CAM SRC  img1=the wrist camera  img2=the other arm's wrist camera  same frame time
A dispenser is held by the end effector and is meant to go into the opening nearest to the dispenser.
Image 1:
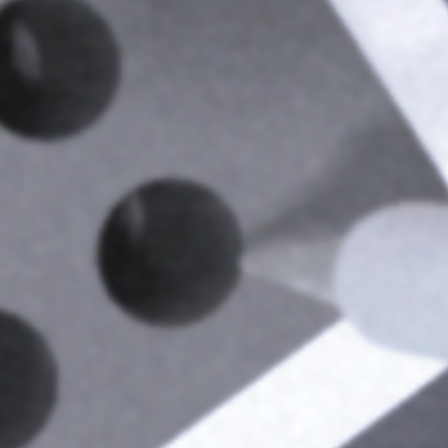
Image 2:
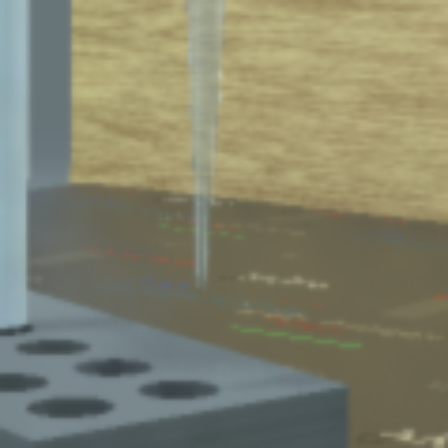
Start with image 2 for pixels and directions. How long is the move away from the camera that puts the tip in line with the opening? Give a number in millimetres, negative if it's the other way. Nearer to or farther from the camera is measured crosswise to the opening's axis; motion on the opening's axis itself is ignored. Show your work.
Tip at [201, 289], opening at [179, 389]
Gap along the axis ≈ 14.6 mm
Pushed straight in, it lands at [199, 389]
Its miss has a component of 0.3 px away from the camera
Scale that way ≈ 1.65 px/mm
Offset = 0.3 / 1.65 = 0.2 mm
Final answer: -0.2
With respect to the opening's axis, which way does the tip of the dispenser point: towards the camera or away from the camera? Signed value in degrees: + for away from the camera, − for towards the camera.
-2
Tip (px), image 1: [247, 261]
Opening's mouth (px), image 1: [170, 253]
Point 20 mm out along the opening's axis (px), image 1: [225, 269]
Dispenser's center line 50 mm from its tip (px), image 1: [435, 282]
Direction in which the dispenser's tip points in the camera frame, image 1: [-0.29, 0.07, 0.96]
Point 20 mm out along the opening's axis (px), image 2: [181, 252]
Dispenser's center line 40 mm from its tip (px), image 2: [206, 9]
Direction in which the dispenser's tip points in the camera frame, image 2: [-0.04, 1.00, 0.09]
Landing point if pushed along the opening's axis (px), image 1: [206, 250]
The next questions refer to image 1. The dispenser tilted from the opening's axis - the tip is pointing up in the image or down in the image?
Down
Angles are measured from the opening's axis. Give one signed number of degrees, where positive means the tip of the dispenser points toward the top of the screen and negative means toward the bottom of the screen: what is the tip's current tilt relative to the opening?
-2
